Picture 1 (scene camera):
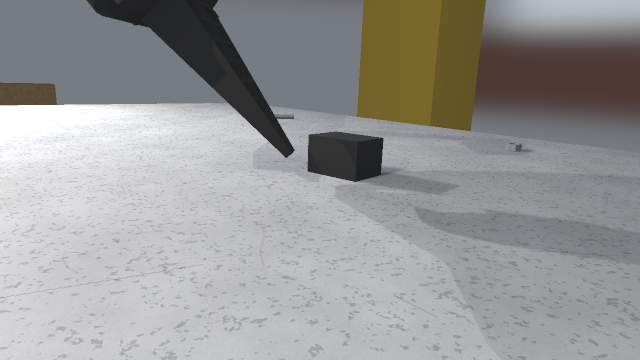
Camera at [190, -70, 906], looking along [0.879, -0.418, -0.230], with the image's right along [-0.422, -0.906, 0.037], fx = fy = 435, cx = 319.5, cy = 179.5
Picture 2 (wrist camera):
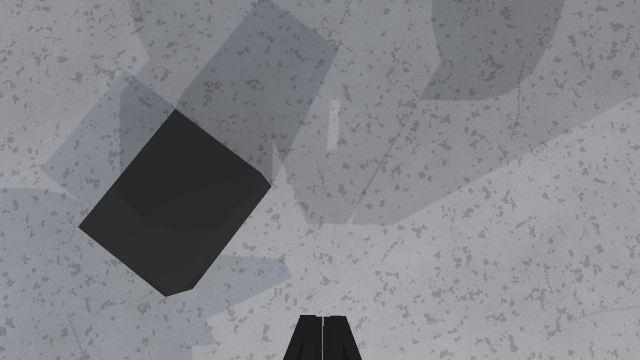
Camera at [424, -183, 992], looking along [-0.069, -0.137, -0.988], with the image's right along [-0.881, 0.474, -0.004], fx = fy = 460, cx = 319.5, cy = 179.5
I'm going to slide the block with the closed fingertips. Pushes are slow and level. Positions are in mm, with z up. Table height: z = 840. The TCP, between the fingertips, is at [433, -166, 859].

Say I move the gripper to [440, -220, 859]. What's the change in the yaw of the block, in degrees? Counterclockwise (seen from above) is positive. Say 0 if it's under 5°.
35
